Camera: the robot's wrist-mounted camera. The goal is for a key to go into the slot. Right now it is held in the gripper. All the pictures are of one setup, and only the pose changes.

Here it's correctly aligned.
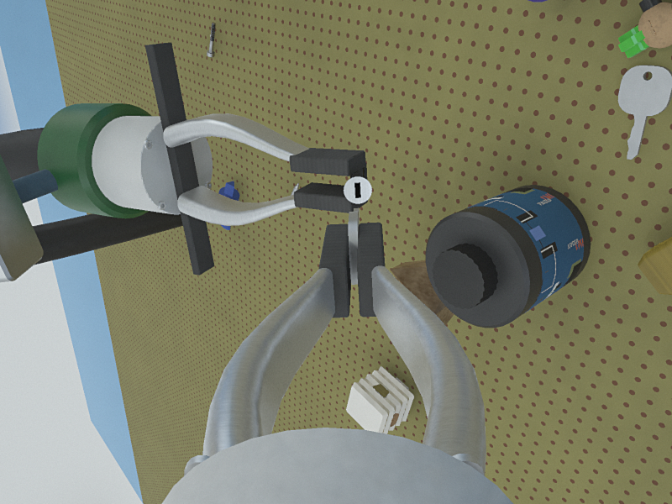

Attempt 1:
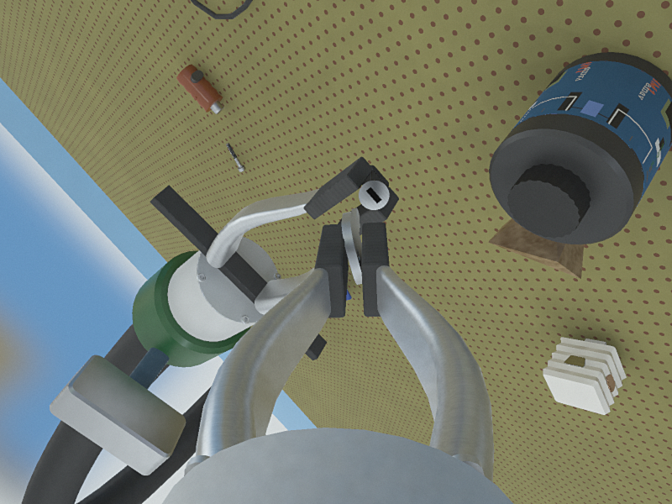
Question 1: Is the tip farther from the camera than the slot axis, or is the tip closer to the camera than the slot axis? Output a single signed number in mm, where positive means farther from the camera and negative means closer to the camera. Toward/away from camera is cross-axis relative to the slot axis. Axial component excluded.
+4.7

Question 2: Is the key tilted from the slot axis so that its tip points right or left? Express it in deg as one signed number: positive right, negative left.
-1.5

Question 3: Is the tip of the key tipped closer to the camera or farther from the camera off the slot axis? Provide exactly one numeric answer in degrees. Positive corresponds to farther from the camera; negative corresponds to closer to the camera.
-2.6

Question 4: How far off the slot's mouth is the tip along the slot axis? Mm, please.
11.1 mm

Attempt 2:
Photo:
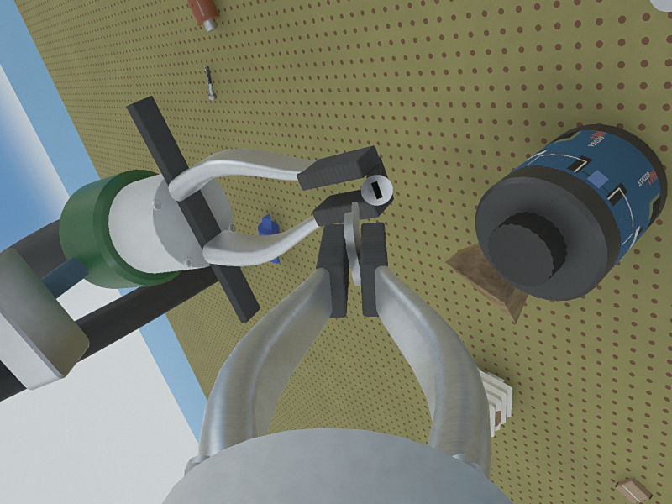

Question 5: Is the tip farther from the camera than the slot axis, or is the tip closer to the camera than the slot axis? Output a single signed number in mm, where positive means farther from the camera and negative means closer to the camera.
+5.0

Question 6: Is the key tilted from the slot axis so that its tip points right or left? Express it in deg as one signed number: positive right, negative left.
-0.4

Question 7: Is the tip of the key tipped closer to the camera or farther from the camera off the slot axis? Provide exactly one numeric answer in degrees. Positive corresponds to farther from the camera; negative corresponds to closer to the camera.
-5.6

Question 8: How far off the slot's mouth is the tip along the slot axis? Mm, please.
4.3 mm

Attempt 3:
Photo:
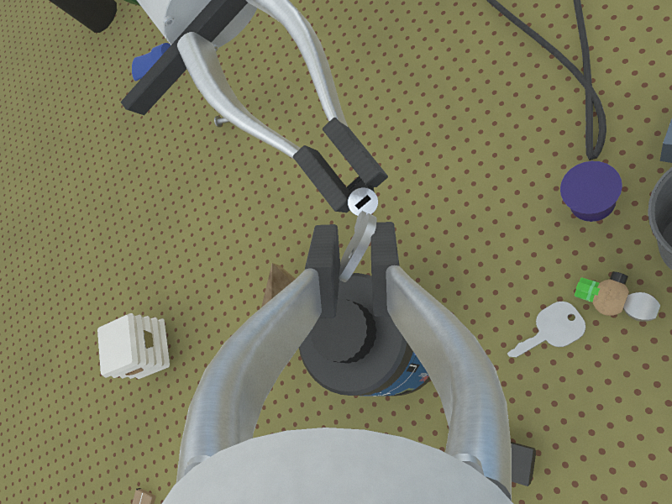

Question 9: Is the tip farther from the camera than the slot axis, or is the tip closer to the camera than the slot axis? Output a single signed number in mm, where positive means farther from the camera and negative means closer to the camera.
+1.1

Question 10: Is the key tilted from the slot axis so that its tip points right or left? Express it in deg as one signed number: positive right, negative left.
+4.0

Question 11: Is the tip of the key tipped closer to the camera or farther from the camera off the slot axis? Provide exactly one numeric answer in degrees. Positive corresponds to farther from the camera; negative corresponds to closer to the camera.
+0.6

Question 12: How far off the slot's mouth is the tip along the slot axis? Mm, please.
14.1 mm

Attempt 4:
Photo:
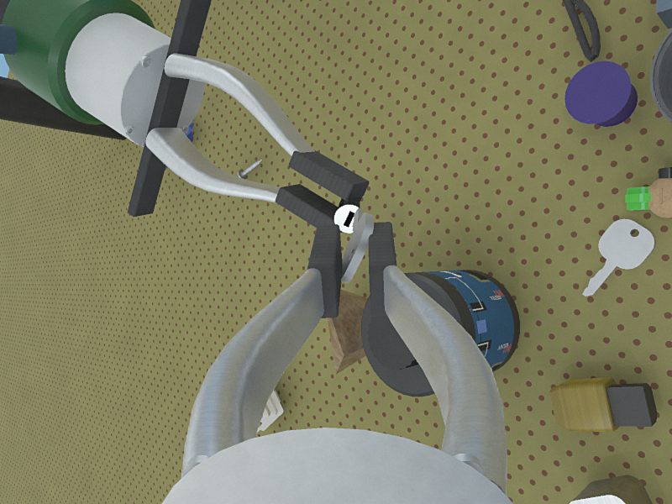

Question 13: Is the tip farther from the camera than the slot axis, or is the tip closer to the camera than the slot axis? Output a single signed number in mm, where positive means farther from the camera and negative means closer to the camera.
-6.6

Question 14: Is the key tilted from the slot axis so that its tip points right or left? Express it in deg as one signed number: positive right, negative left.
-0.1

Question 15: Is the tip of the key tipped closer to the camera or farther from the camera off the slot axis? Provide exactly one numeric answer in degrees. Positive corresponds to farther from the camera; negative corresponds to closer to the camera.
0.0

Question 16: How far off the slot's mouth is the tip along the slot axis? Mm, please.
10.1 mm

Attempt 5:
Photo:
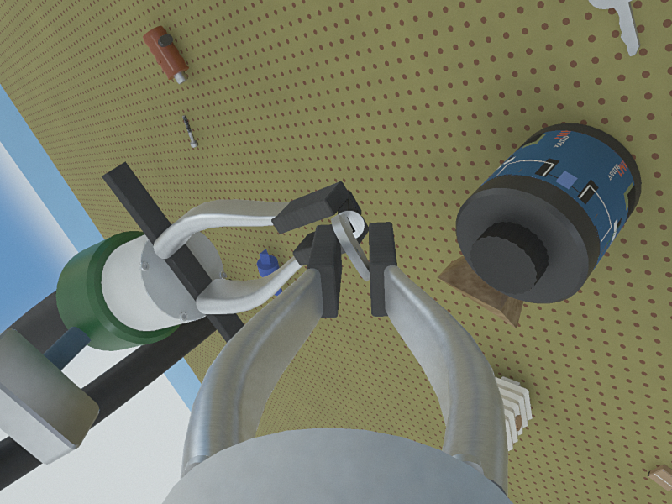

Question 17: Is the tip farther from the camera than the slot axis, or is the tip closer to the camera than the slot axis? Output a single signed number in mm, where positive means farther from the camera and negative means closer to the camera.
-3.2

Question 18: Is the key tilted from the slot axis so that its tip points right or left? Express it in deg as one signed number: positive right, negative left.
-4.2

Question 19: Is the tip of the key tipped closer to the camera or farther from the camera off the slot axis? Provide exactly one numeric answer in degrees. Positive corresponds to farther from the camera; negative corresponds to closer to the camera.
+2.6

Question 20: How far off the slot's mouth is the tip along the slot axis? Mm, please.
1.2 mm
